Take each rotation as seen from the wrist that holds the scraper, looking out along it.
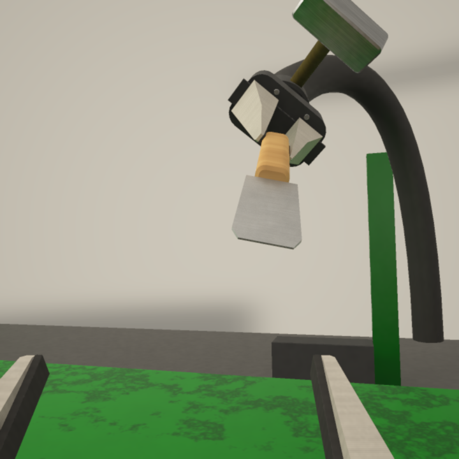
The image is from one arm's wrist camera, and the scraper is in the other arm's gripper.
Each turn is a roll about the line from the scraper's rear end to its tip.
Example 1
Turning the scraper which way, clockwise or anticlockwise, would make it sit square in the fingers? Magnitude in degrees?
29° anticlockwise
